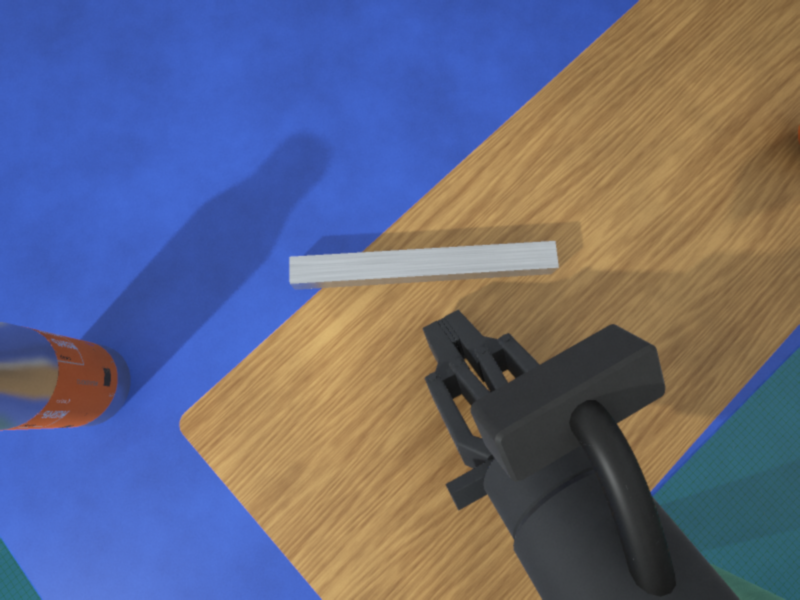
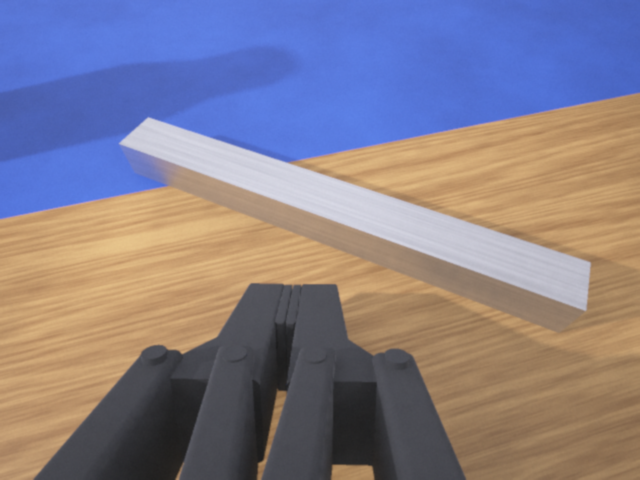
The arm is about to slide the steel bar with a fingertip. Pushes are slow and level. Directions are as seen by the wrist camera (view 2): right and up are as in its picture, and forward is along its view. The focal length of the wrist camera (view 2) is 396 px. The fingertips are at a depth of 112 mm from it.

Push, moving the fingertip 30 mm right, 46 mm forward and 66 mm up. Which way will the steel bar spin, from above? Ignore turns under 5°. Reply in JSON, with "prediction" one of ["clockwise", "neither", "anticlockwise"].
{"prediction": "anticlockwise"}

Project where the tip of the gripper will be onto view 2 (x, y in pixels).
(376, 129)

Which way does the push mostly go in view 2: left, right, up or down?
up

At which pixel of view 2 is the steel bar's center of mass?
(325, 210)
